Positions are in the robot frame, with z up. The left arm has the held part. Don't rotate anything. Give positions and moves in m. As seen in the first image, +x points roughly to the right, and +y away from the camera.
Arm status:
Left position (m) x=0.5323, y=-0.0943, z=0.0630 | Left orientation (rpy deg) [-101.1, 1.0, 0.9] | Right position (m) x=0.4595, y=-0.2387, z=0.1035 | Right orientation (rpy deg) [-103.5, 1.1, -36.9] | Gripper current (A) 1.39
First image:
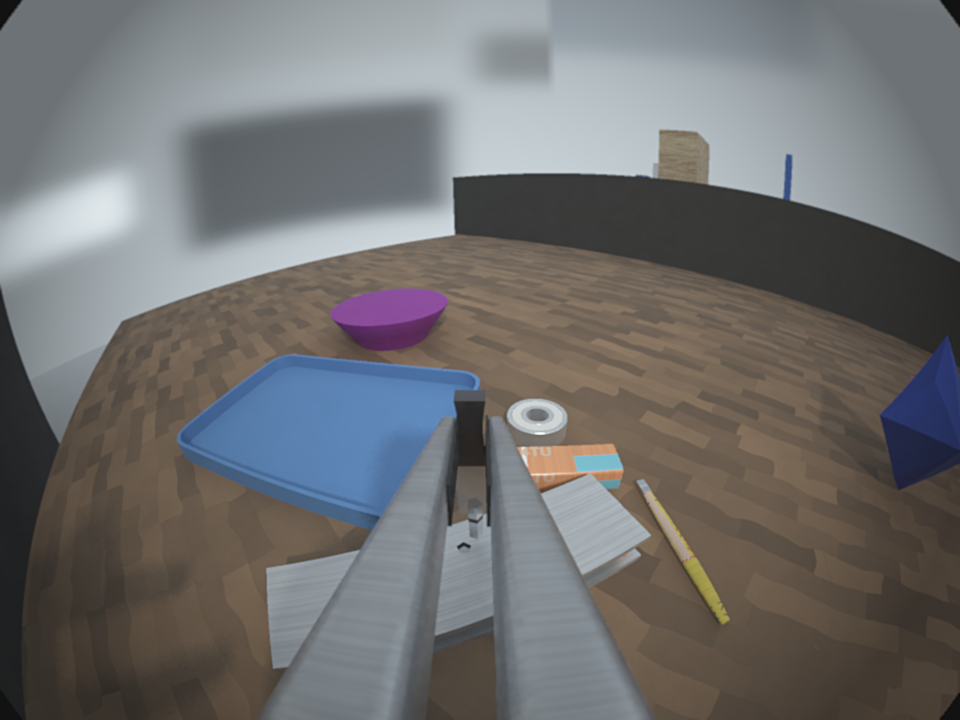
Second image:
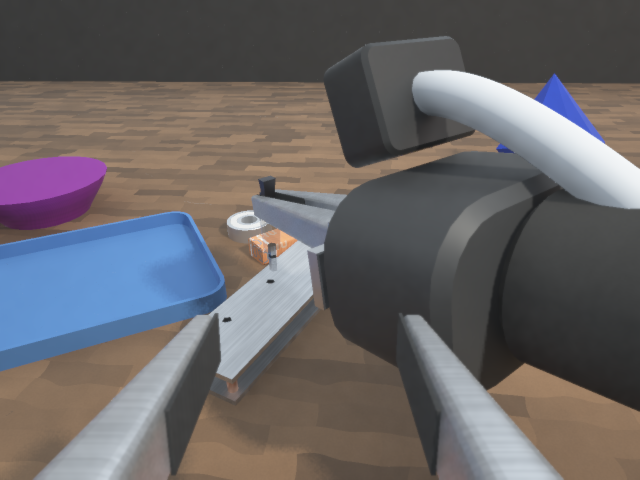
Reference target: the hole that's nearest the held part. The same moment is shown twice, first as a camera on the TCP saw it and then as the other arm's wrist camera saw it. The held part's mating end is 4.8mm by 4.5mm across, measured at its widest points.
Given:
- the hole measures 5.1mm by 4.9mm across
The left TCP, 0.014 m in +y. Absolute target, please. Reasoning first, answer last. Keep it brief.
Now at x=0.5323, y=-0.0943, z=0.0630
Move by x=0.0000, y=0.0140, z=0.0000
x: 0.5323 + 0.0000 = 0.5323
y: -0.0943 + 0.0140 = -0.0803
z: 0.0630 + 0.0000 = 0.0630
Answer: x=0.5323, y=-0.0803, z=0.0630
